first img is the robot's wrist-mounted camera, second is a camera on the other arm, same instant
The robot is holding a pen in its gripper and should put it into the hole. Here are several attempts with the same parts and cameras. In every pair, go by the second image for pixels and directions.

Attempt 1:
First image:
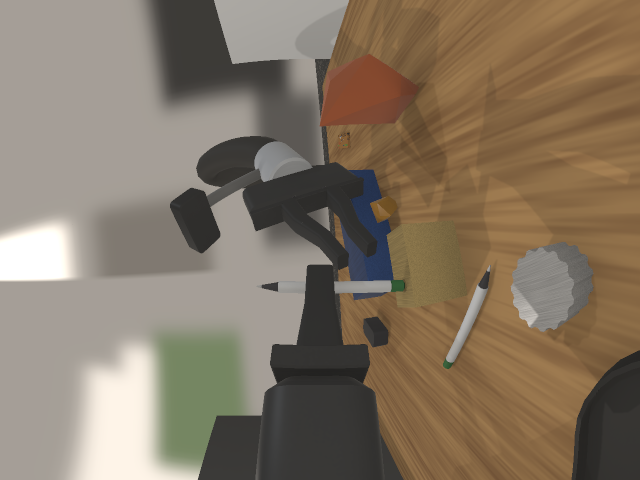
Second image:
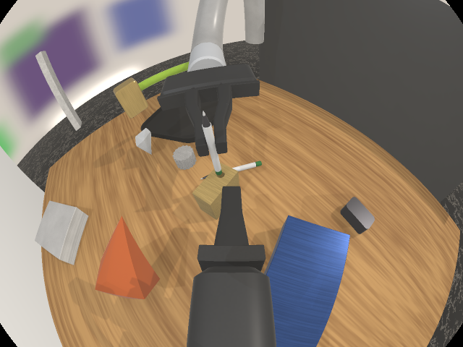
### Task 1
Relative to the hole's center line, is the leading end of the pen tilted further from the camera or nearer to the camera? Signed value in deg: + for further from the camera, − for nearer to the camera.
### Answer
9
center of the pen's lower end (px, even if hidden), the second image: [218, 173]
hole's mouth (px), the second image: [220, 174]

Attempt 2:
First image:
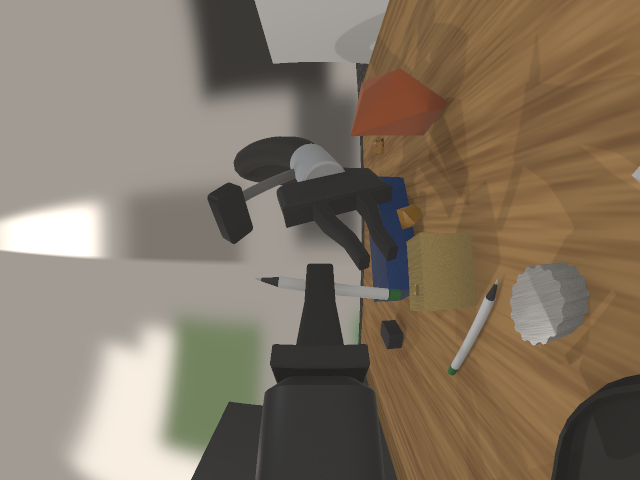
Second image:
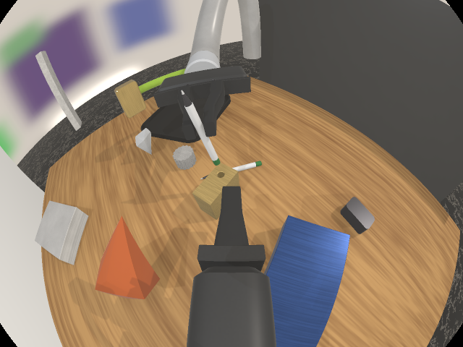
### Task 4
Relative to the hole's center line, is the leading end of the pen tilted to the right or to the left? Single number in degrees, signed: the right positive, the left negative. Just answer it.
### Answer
9
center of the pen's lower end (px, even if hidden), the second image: [217, 163]
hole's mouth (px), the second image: [220, 174]
